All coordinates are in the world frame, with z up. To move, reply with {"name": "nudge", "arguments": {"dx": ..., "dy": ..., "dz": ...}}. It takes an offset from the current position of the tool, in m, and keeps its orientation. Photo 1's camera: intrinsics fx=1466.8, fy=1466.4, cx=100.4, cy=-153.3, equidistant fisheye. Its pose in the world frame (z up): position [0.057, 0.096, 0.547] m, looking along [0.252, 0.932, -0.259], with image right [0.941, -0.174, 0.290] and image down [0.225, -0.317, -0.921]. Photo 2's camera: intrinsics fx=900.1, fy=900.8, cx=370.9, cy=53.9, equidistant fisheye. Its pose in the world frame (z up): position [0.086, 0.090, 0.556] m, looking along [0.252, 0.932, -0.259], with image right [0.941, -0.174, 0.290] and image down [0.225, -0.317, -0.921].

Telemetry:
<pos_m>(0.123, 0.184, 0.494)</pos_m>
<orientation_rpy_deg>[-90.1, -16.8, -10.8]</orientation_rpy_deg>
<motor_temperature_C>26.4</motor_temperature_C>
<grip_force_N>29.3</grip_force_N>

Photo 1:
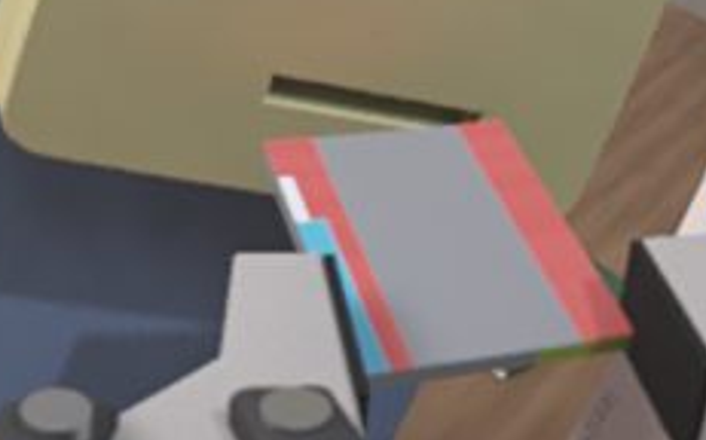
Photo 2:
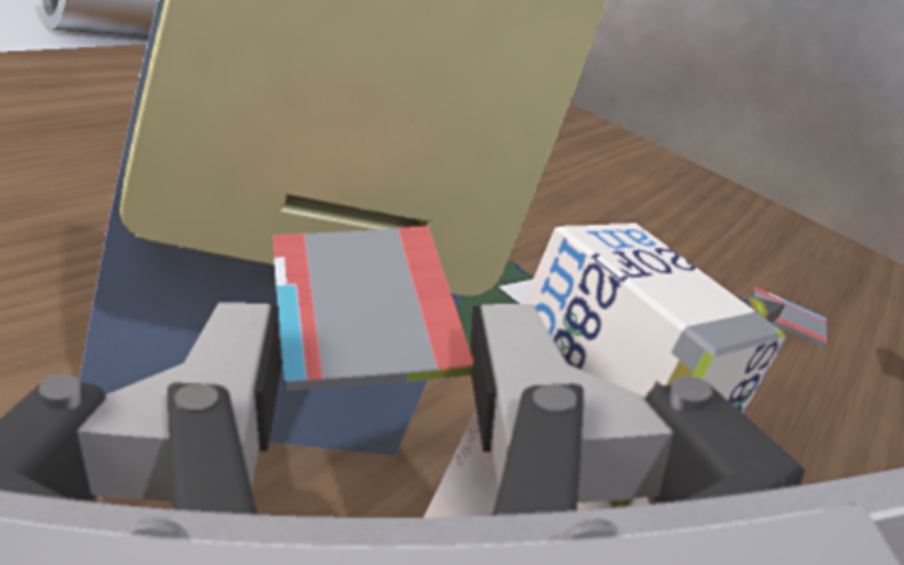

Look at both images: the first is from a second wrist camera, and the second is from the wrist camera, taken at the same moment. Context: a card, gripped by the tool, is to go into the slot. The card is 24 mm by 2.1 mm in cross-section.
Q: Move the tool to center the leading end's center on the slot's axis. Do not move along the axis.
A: {"name": "nudge", "arguments": {"dx": 0.002, "dy": 0.000, "dz": 0.000}}
